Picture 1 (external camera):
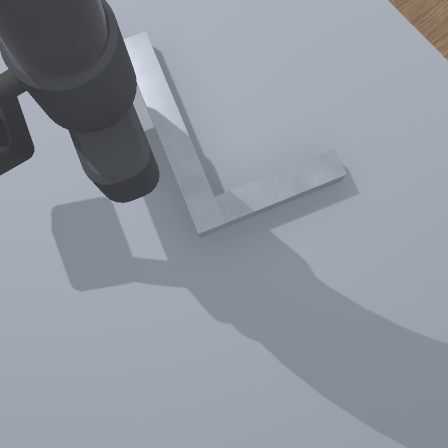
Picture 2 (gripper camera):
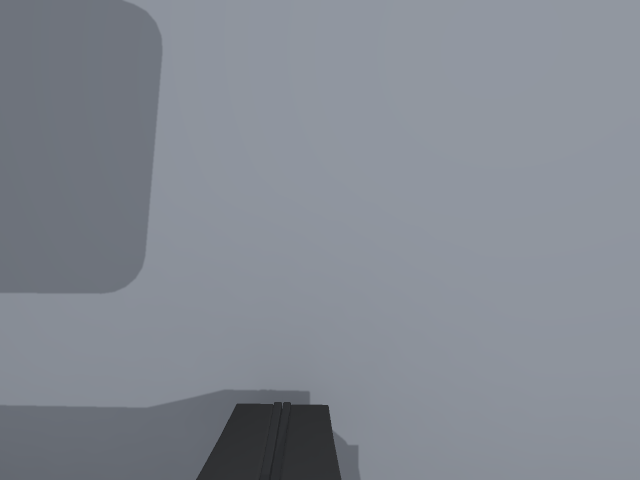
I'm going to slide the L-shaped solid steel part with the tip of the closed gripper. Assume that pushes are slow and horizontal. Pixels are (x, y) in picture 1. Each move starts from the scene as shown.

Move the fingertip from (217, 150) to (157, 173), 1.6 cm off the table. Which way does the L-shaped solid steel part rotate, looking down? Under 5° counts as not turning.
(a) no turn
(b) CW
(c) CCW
a

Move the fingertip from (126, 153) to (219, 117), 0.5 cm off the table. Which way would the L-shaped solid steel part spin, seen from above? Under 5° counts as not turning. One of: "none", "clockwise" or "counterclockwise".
clockwise

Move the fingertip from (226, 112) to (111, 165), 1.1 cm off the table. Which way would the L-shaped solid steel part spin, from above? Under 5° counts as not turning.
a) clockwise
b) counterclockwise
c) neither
b

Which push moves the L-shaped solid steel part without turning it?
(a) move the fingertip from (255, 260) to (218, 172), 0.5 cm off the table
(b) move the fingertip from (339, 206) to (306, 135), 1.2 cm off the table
(a)

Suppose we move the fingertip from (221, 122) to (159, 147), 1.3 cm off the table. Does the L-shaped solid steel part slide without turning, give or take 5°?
No

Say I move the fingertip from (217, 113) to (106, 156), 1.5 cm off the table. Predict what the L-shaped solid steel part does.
It slides, and turns counterclockwise by about 25° (seen from above).
